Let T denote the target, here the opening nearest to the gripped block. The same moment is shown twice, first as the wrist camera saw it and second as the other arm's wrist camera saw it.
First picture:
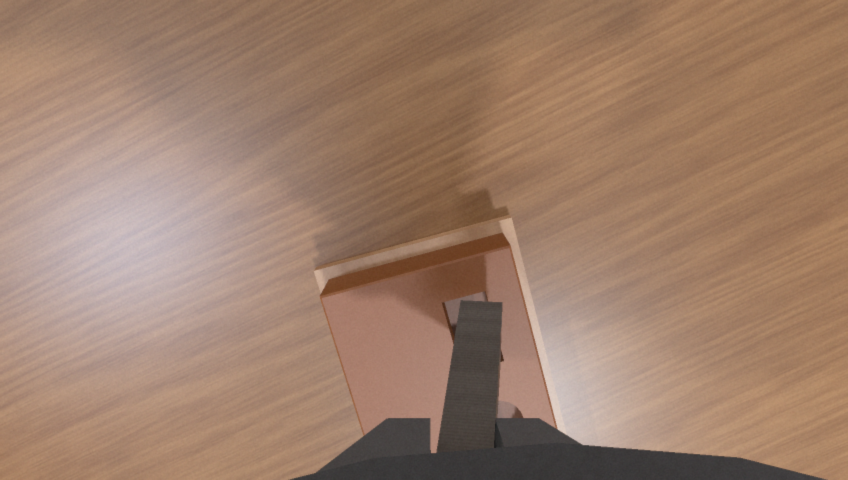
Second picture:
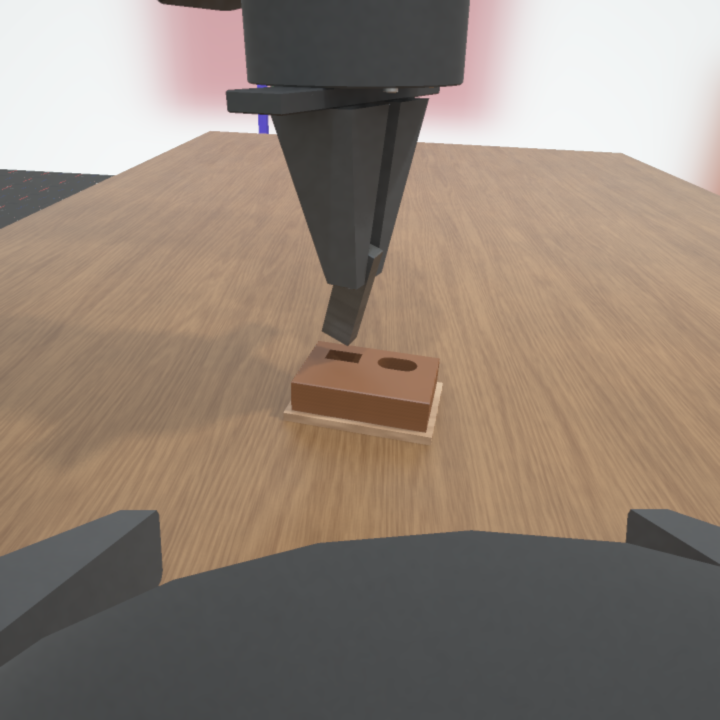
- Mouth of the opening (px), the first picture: (473, 332)
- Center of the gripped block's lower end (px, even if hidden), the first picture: (481, 331)
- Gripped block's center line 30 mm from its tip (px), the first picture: (469, 444)
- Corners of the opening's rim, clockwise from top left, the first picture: (441, 302), (485, 291), (504, 361), (461, 372)
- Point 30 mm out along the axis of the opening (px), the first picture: (486, 392)
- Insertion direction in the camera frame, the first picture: [0.00, -0.19, 0.98]
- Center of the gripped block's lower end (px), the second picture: (338, 335)
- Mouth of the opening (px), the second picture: (343, 356)
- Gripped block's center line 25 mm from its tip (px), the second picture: (350, 291)
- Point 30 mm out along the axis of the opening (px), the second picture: (346, 295)
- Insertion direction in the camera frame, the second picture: [-0.05, 0.88, 0.48]
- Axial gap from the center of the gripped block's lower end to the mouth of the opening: 9.4 mm
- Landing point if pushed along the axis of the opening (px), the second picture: (338, 353)
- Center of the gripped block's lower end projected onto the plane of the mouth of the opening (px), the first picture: (477, 316)
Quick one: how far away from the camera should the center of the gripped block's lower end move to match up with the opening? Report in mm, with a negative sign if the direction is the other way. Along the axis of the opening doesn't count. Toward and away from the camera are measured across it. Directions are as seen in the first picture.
3.1
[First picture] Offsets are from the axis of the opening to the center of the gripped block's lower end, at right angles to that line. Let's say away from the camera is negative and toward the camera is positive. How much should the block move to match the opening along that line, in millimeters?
-3.1 mm
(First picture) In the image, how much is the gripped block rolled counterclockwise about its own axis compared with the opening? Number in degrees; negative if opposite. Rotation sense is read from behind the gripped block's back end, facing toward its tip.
-15
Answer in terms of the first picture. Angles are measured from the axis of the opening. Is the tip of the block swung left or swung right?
It's swung right.
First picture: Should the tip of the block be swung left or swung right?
It should be swung left.
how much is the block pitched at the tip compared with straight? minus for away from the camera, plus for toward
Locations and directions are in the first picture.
+14°
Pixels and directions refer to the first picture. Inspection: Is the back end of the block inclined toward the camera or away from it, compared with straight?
The back end is inclined 14° away from the camera.
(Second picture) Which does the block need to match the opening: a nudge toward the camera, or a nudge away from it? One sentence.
It needs a nudge toward the camera.
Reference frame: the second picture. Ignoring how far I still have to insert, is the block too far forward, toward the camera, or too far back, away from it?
It's too far back.
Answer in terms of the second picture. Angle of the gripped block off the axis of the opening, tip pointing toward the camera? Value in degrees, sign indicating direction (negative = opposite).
-15
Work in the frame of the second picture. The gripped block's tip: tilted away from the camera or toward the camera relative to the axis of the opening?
Away
